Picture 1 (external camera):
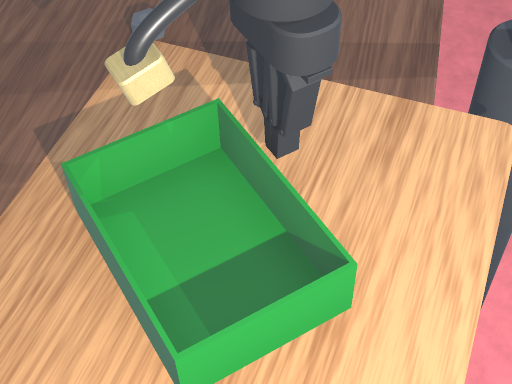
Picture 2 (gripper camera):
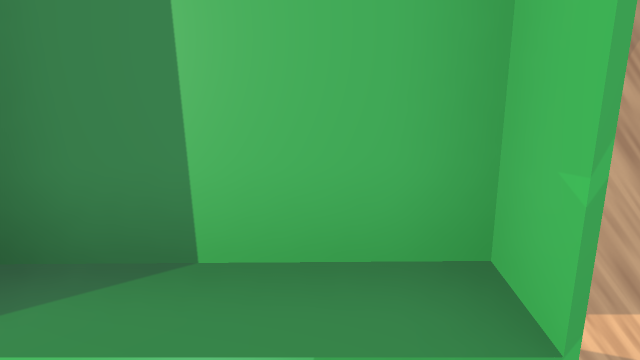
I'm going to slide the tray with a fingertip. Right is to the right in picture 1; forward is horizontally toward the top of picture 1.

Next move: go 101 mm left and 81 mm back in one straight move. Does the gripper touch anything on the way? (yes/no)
yes
